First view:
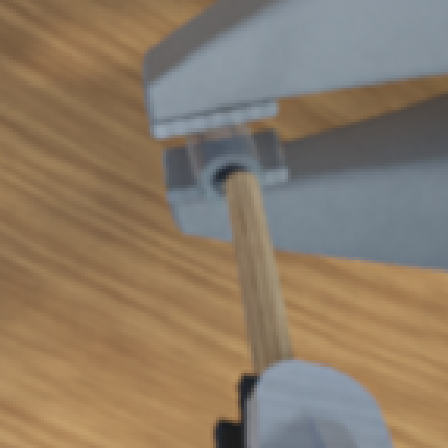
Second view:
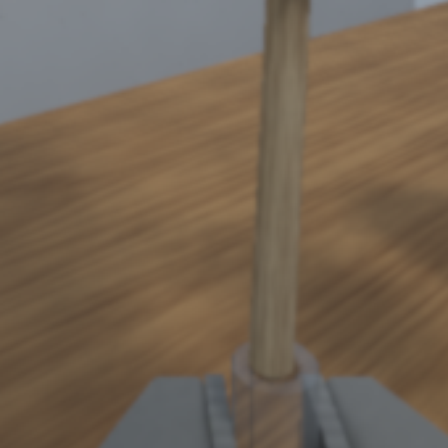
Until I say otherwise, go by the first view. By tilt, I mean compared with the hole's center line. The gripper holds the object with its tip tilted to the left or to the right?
The tip is tilted to the right.

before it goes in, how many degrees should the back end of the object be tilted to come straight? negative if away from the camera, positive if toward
-4°

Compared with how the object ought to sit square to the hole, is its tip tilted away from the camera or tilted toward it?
Away from the camera

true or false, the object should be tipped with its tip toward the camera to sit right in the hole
true

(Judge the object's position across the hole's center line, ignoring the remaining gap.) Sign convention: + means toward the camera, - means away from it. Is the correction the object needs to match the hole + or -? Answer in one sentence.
The correction is +.

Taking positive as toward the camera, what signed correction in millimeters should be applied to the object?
+0.8 mm

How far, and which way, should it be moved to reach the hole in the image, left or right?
1.1 mm left

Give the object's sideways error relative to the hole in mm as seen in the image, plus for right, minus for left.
+1.1 mm

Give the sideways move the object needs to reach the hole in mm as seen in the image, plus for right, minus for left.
-1.1 mm
